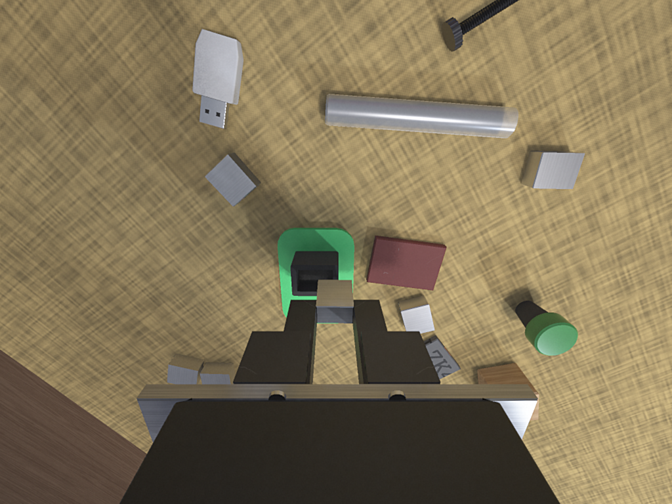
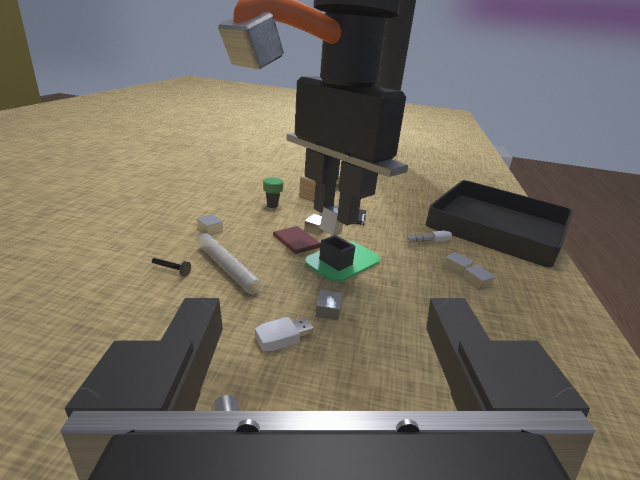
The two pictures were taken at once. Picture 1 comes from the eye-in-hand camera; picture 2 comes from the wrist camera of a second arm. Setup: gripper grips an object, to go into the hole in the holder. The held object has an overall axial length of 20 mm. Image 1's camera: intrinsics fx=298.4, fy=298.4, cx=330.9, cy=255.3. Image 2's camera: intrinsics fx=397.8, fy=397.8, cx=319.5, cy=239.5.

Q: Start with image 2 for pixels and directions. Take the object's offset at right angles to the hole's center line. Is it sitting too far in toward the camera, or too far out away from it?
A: Too far out away from it
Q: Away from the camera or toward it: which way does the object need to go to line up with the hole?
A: toward
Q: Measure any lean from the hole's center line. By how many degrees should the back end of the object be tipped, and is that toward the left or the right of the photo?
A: 6°, toward the left.
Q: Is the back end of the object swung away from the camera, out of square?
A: Yes
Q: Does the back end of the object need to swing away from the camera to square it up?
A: No
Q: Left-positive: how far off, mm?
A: 8.3 mm
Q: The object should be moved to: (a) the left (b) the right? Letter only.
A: b
